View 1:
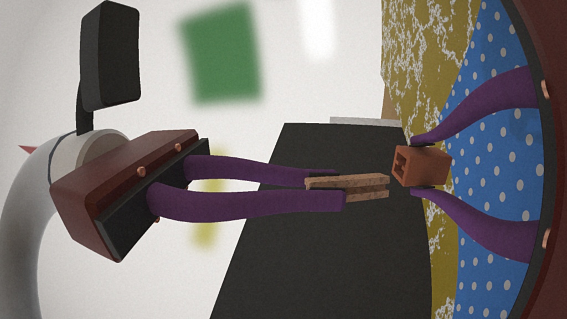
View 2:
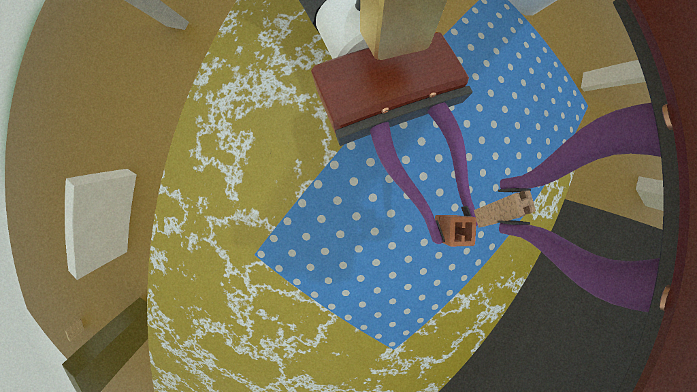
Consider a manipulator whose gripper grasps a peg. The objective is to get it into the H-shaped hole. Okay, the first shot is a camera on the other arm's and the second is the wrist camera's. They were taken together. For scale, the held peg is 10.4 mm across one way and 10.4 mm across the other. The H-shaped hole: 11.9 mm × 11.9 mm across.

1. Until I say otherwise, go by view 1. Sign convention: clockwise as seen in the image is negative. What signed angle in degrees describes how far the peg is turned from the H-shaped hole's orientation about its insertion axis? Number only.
15

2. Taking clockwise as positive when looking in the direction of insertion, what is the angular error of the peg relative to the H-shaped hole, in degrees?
-15°

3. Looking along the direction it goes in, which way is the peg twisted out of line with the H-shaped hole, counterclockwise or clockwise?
It's twisted 15° counterclockwise out of line.

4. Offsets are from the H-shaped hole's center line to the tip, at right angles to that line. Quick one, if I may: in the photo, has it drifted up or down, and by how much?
Down, 10.2 mm

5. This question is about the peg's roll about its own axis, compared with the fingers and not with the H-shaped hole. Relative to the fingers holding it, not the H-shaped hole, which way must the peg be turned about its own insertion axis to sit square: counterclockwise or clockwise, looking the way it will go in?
Clockwise

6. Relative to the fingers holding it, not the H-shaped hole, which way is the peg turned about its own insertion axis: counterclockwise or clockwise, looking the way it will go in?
Counterclockwise

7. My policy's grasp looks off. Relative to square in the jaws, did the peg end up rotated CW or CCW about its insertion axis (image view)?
CCW

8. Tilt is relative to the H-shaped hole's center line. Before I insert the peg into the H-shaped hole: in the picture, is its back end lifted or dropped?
Dropped

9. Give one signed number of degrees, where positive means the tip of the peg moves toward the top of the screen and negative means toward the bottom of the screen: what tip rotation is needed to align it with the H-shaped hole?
-4

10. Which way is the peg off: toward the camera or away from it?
Toward the camera, 6.1 mm.

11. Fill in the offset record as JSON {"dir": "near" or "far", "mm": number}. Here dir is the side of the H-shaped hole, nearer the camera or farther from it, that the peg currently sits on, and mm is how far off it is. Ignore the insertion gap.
{"dir": "near", "mm": 6.1}

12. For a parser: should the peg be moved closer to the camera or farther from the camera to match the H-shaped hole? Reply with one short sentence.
It should be moved farther from the camera.

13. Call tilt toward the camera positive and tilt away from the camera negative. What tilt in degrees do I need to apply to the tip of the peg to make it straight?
+10°
